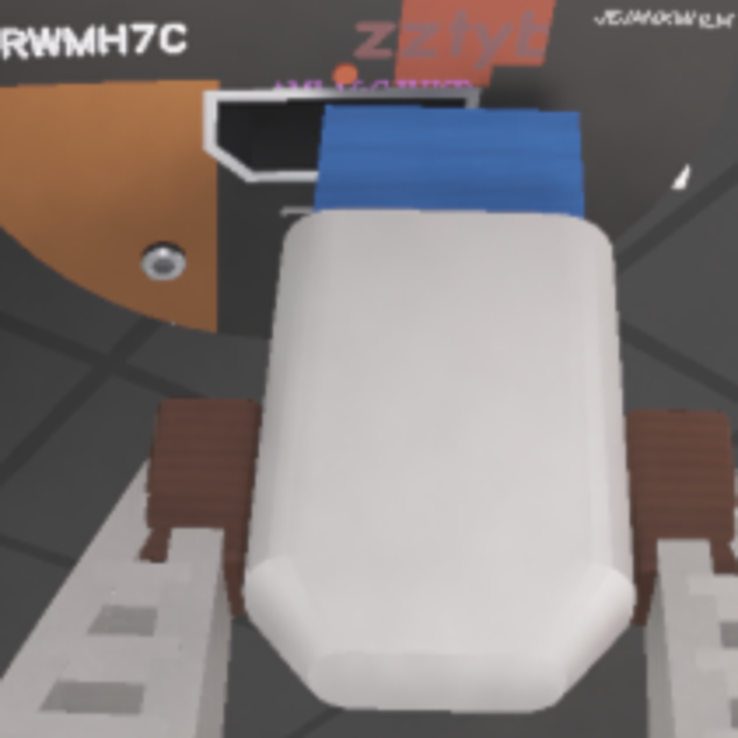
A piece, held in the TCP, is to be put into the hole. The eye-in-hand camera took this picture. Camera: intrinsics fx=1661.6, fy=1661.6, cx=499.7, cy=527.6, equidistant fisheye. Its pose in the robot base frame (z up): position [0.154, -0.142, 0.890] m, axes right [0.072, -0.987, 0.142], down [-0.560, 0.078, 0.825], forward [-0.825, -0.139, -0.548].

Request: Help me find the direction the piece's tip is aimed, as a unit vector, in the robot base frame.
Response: [-0.05, -0.14, -0.99]
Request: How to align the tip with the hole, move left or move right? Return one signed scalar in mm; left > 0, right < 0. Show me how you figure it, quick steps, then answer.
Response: Tip at (451, 143), hole at (339, 134)
Gap along the axis ≈ 3.9 mm
Pushed straight in, it lands at (445, 113)
Its miss has a component of 107.9 px right
Scale that way ≈ 11.69 px/mm
Offset = 107.9 / 11.69 = 9.2 mm
Answer: 9.2
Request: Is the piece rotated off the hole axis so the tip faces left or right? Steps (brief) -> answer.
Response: Tip at (451, 143)
50 mm back along its center line: (437, 648)
If it were straight, that would be at (545, 664)
The difference has a component of 103.9 px left
At about 15.34 px/mm, that's 103.9 / 15.34 = 6.8 mm
Its rear end leans asin(6.8 / 50) = 8° that way, so its tip points right
Answer: right
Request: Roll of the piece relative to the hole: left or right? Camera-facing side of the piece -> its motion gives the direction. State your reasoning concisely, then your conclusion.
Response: Across its tip, its midline runs from (327, 141) to (574, 147)
Matched to the hole, that would run from (327, 133) to (573, 155)
So it's rolled about 5° left
Answer: left
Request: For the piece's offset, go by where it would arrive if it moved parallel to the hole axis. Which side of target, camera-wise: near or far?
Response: Near.
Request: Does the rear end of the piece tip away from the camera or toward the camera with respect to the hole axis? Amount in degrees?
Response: toward, 4 degrees
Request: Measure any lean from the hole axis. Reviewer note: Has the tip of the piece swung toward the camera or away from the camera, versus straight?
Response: The tip has swung 4° away from the camera.
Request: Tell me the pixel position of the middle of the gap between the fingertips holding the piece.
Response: (443, 433)
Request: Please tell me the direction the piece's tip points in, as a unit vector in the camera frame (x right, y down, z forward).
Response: [0.00, -0.80, 0.60]
